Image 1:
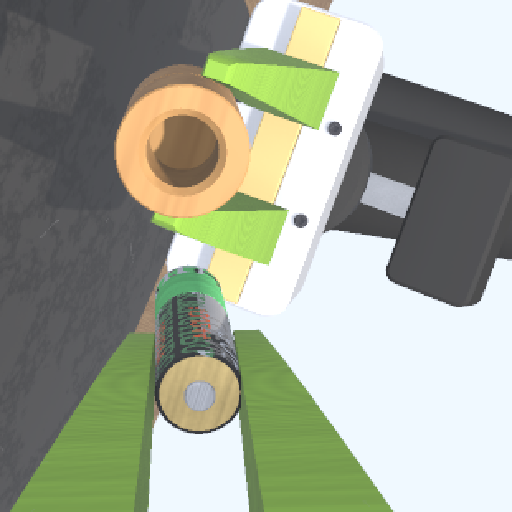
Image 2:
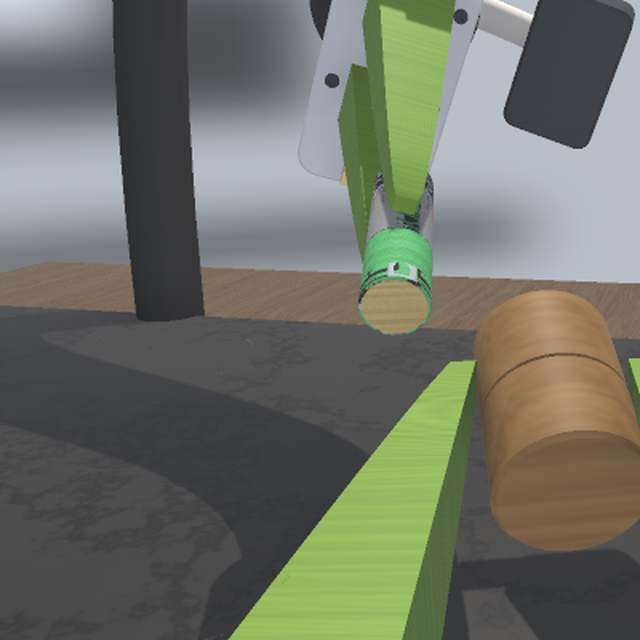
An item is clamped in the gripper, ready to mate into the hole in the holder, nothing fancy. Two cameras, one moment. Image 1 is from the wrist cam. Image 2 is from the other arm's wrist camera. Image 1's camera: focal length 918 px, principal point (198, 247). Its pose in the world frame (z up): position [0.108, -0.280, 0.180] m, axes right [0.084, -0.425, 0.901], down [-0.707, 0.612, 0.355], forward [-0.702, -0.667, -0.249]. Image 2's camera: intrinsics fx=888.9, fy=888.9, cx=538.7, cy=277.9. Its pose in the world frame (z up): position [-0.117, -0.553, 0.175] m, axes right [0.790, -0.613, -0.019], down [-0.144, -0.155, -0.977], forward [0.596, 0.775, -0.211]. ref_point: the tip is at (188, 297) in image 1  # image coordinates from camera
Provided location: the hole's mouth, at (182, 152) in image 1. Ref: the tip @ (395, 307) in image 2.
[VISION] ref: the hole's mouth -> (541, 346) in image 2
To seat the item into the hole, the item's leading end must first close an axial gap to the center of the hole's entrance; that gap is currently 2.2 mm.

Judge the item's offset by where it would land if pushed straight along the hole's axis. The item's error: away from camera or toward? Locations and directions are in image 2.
Toward the camera.
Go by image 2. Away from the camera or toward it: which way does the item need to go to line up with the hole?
away
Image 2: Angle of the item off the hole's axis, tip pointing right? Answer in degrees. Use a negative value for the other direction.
-2
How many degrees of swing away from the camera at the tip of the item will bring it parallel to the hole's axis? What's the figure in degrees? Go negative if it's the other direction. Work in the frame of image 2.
-1
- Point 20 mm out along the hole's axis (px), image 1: (182, 173)
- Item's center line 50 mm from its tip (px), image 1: (199, 394)
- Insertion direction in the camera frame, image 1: [-0.01, -0.29, 0.96]
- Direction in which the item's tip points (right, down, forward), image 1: [-0.04, -0.26, 0.97]
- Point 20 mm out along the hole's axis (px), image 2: (529, 292)
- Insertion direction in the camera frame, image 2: [0.13, 0.54, -0.83]
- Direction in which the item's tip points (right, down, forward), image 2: [0.09, 0.56, -0.83]
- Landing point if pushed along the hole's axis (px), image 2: (394, 313)
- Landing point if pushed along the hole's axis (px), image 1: (188, 293)
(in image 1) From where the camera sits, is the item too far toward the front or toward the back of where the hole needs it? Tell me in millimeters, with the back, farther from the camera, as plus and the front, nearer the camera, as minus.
+30.5 mm
